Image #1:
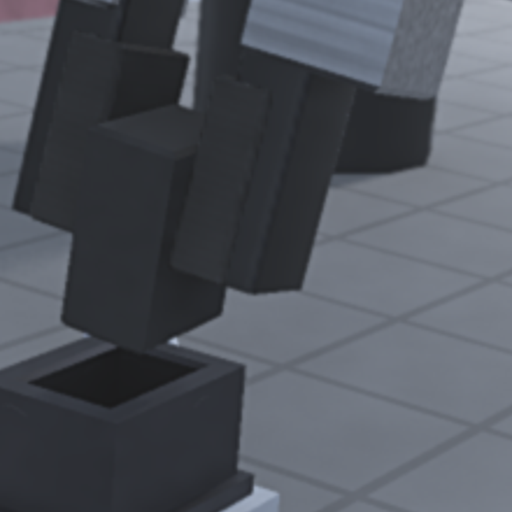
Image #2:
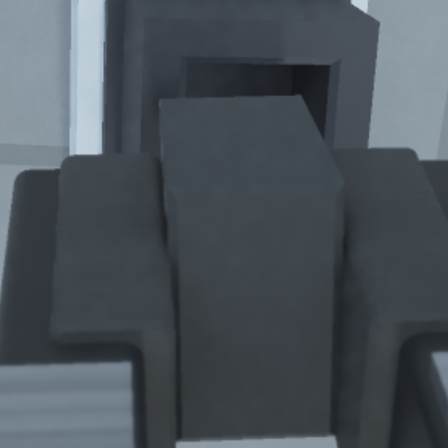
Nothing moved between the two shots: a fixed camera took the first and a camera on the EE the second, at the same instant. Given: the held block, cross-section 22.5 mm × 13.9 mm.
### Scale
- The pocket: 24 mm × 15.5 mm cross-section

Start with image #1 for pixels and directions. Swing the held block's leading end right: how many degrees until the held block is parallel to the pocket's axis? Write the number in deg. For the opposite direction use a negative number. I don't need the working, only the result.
5.3

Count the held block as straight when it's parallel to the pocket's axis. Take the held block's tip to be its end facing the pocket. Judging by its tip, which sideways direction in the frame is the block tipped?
Left

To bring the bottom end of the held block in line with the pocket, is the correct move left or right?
Left

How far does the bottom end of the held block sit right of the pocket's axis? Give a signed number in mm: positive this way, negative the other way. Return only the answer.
3.6

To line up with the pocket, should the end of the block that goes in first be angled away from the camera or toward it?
toward

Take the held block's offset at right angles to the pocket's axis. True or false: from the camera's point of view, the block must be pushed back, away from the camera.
True

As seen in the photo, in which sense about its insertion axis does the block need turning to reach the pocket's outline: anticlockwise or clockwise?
clockwise
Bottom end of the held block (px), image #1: (142, 323)
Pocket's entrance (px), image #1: (114, 371)
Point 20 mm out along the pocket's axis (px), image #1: (122, 242)
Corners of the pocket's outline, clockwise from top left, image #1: (21, 379), (120, 340), (203, 364), (109, 406)
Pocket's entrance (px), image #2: (253, 175)
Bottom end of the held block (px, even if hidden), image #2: (230, 203)
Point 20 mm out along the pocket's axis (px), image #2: (295, 237)
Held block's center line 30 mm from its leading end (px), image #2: (256, 320)
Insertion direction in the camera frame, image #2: [-0.16, -0.37, 0.92]
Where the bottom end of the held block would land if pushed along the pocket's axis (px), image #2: (215, 178)
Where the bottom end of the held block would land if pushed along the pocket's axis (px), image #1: (139, 378)
